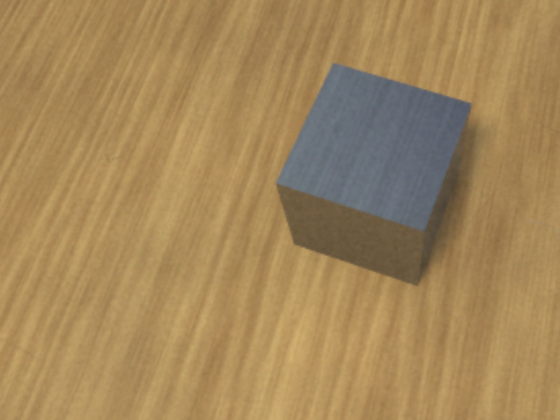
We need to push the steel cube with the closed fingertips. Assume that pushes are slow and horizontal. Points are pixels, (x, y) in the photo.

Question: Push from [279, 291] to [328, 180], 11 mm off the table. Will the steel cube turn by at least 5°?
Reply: Yes.
